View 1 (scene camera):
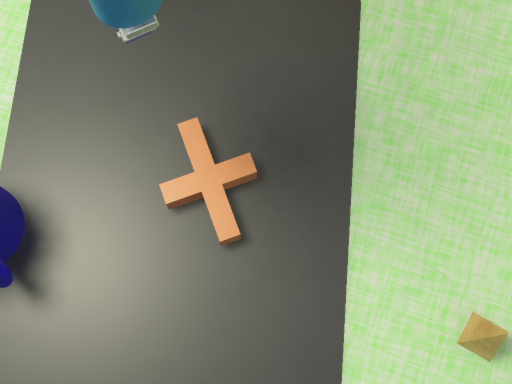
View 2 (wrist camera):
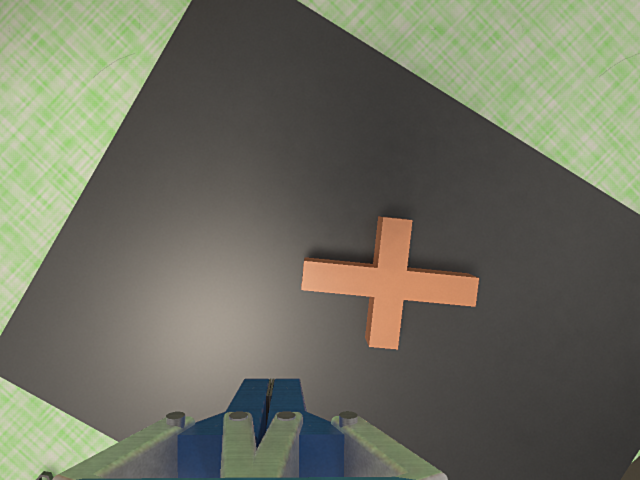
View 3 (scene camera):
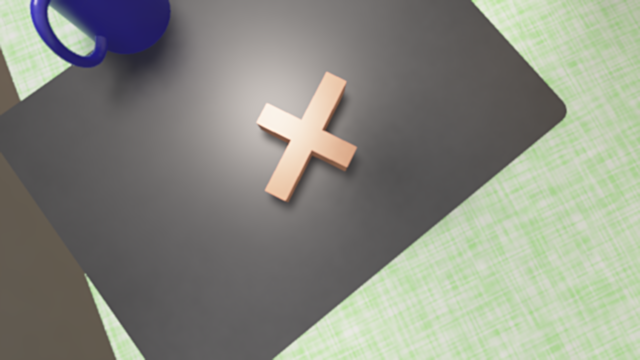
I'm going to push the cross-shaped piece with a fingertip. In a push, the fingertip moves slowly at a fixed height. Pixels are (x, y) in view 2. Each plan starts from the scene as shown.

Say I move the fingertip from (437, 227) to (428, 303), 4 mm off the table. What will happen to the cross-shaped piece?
It slides, and turns clockwise by about 30° (seen from above).

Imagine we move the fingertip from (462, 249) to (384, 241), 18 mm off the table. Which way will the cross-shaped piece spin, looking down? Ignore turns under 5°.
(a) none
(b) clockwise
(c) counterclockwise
c

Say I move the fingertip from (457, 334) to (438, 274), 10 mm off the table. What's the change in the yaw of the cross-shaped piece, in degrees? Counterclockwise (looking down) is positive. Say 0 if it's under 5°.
24
